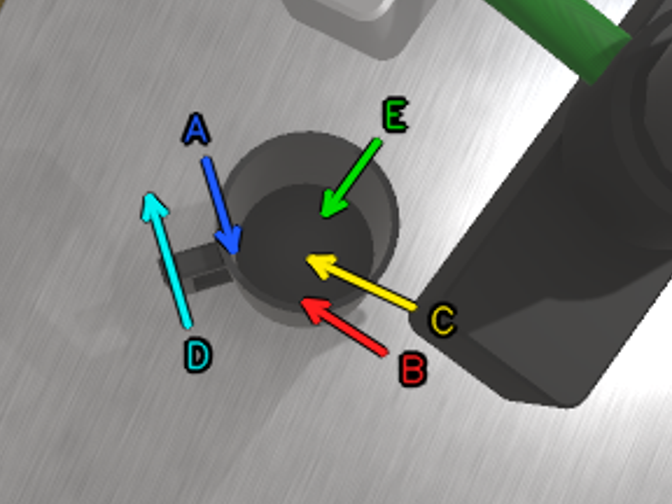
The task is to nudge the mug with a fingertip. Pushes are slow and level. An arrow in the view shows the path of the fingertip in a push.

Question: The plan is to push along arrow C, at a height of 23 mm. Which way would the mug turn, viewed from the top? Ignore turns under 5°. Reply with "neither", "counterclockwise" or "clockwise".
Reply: neither

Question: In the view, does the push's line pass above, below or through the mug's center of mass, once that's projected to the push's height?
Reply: Through it

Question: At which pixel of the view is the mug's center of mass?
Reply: (293, 244)

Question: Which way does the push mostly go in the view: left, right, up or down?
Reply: left

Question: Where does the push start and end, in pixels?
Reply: From (412, 307) to (311, 259)
